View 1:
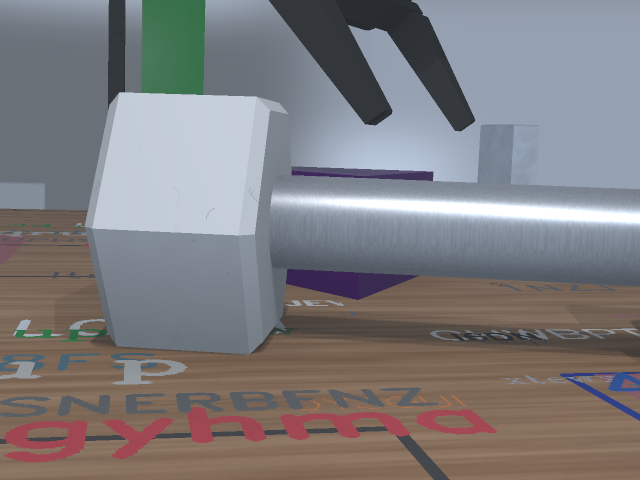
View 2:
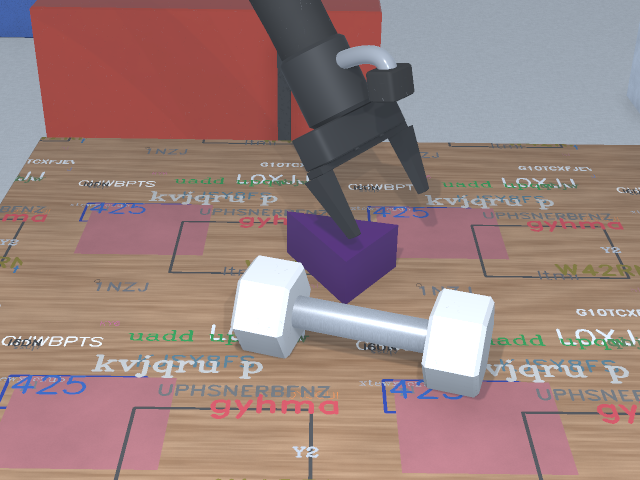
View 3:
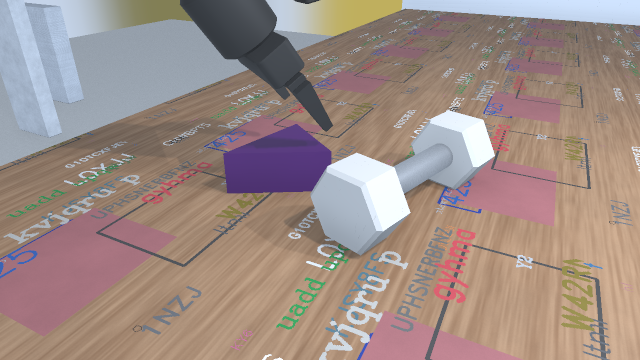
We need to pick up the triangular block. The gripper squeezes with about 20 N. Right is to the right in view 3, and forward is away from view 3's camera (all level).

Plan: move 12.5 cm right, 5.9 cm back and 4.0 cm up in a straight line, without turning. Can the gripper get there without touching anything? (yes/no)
yes
